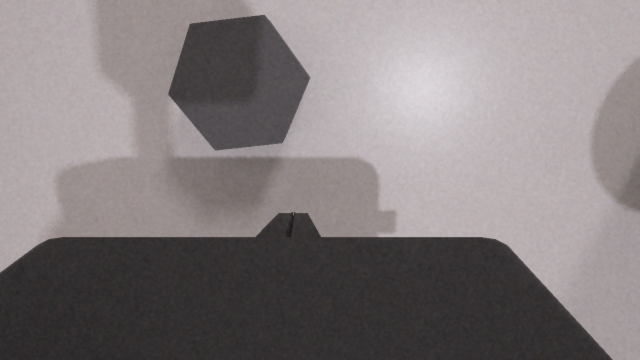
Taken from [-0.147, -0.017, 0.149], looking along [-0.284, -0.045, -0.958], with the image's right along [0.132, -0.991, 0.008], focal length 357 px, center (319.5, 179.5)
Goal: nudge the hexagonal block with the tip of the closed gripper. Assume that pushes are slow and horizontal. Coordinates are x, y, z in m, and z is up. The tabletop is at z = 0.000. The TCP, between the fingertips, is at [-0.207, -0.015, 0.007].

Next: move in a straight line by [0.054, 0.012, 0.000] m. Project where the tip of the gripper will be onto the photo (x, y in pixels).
[278, 84]

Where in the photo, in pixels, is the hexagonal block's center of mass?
[243, 85]

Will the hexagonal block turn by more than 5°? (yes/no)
yes
